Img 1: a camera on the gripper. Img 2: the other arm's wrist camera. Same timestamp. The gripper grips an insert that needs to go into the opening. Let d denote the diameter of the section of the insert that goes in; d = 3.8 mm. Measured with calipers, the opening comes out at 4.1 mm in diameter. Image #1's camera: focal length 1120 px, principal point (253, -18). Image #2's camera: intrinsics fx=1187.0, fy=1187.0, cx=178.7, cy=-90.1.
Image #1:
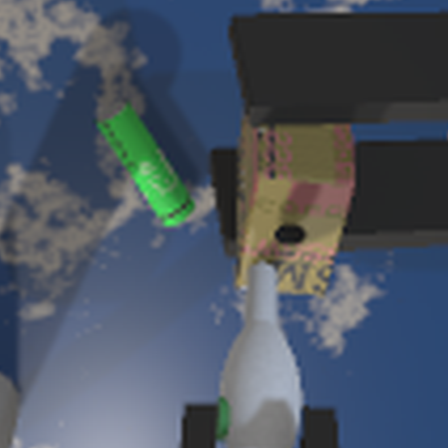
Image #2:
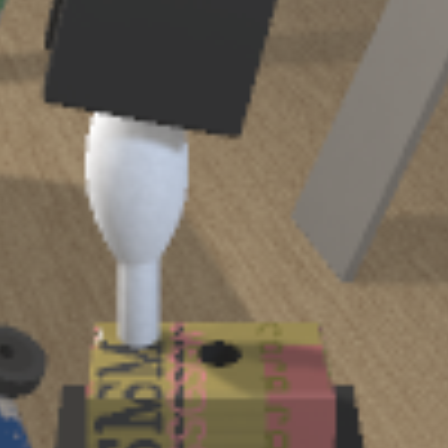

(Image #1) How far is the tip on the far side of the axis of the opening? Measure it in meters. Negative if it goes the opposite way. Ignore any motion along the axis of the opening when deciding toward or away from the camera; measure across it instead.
0.0071
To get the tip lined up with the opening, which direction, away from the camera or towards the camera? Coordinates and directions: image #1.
towards
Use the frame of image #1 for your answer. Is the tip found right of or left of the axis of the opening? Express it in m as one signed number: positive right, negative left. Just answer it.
-0.0037
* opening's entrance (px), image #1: (290, 234)
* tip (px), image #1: (261, 272)
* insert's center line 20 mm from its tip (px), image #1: (260, 418)
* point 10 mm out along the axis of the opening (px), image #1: (291, 303)
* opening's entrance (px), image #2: (219, 353)
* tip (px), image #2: (138, 336)
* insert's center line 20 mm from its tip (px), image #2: (137, 139)
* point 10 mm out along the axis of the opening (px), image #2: (220, 255)
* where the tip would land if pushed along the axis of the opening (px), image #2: (138, 337)
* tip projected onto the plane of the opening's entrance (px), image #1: (261, 271)
